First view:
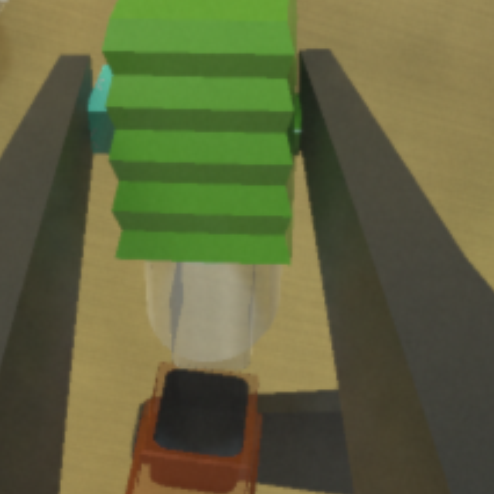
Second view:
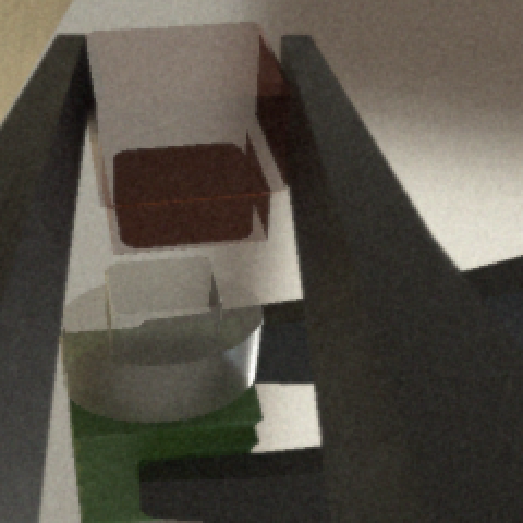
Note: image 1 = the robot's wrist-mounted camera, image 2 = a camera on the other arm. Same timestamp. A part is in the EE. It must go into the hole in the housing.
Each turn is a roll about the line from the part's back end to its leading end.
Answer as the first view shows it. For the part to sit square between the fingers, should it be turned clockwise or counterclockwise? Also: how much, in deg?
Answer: 6° counterclockwise
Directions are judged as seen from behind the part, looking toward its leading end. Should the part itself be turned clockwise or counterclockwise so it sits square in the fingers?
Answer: counterclockwise
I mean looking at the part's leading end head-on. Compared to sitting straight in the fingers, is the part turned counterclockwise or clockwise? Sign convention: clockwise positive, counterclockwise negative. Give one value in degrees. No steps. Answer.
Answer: -6
